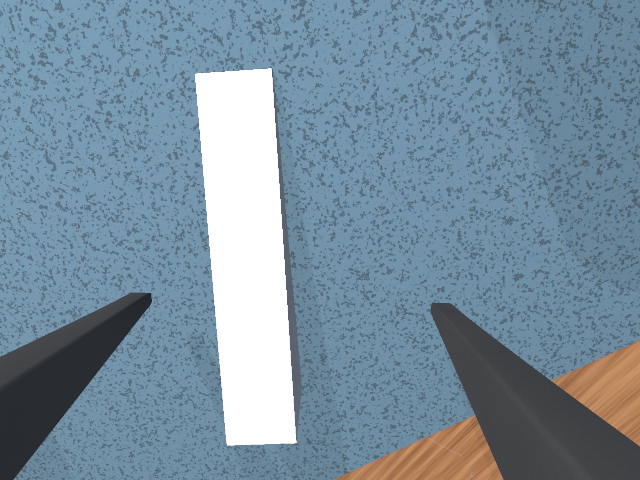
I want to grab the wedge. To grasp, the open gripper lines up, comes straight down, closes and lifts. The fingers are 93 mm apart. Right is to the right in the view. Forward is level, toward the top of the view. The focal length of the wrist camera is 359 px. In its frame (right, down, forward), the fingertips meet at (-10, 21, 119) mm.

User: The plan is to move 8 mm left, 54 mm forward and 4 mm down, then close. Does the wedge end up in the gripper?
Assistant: No
